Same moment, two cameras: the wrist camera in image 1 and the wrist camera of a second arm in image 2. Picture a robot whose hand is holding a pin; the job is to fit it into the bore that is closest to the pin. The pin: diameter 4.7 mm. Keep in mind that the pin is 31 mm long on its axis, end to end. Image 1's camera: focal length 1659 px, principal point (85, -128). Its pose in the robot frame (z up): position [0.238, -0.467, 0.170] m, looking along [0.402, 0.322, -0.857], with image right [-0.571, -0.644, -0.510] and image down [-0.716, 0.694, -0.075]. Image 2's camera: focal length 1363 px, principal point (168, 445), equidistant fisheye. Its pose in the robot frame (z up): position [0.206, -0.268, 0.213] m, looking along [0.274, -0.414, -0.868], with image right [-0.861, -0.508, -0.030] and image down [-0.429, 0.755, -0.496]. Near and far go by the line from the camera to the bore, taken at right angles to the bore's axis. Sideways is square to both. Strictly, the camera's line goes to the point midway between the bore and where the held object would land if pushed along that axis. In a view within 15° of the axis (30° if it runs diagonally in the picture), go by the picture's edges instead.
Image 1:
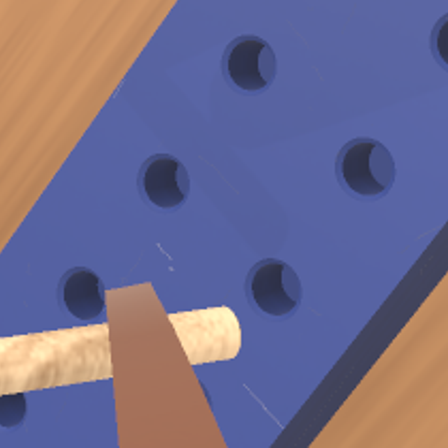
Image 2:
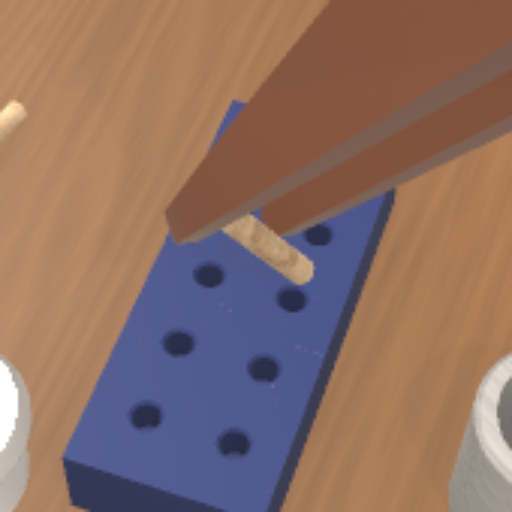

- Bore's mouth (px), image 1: (272, 290)
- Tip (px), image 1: (229, 332)
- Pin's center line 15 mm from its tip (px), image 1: (85, 353)
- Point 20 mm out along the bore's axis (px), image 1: (178, 322)
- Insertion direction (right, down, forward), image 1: [0.51, 0.08, 0.86]
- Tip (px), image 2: (302, 271)
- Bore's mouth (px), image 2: (292, 298)
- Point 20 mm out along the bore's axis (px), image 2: (298, 227)
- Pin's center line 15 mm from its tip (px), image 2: (260, 240)
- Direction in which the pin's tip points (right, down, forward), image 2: [0.53, 0.23, 0.82]
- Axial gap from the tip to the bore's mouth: 10.5 mm
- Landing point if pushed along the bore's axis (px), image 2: (299, 308)
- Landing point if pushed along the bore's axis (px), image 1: (276, 314)
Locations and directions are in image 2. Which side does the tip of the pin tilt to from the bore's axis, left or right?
Right
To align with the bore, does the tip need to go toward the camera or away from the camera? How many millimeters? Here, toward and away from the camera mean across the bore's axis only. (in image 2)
Away, 1.9 mm
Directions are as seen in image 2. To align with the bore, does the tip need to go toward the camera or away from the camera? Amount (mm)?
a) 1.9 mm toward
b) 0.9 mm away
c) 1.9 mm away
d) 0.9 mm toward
c
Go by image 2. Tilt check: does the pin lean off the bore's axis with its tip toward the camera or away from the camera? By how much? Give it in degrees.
Away, 18°
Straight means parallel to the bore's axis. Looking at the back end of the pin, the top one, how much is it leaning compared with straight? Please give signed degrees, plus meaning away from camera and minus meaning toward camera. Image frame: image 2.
-18°
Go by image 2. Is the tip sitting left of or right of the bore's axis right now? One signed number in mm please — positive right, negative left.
1.3
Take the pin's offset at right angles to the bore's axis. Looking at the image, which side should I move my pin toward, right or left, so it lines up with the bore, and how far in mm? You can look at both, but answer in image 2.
Left, 1.3 mm
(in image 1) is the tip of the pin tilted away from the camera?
no
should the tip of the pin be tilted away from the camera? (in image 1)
yes
